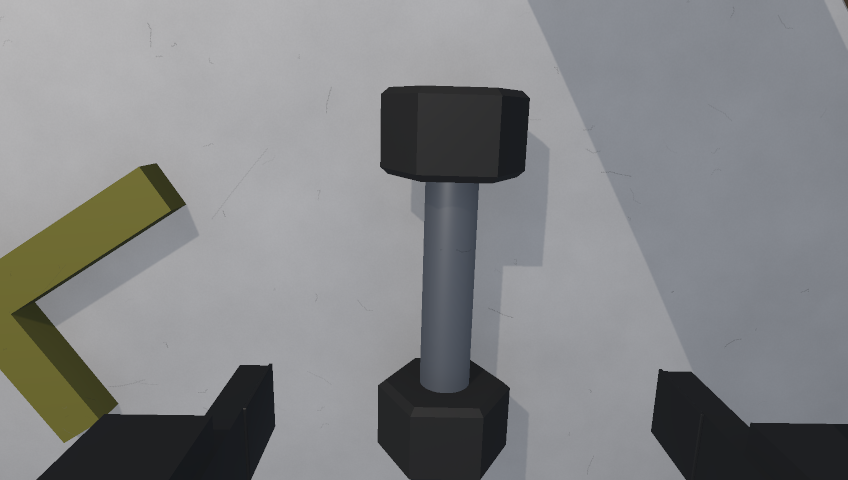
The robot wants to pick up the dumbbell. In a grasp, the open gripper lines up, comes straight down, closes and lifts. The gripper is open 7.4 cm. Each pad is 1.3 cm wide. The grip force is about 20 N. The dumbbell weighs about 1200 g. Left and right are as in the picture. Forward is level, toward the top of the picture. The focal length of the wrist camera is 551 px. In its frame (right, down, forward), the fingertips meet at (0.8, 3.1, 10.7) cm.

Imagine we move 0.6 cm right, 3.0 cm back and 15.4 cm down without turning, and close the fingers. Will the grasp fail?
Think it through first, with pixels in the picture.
Open fingertips: (372, 289) and (526, 291)
Their height above the table: 2.2 cm
Way in: clear.
The fingers overlap it by 1.8 cm from their tips.
Width at the pads: 2.3 cm
Once gripped, the pads press on it head-on.
Weight: about 1200 g
Center of mass: (448, 282), 0.6 cm horizontally from the middle of where it's gripped
The pads can hold that.
Answer: No.

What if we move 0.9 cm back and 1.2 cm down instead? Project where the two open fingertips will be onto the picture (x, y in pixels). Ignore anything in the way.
(290, 403) and (628, 408)

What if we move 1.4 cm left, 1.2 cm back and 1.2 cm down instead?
(227, 417) and (563, 421)

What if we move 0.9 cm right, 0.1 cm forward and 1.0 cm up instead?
(311, 417) and (728, 423)

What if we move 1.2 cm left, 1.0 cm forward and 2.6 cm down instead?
(246, 301) and (560, 306)

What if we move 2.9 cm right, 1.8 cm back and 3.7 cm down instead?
(423, 386) and (698, 390)

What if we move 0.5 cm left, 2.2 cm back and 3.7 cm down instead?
(296, 399) and (572, 403)
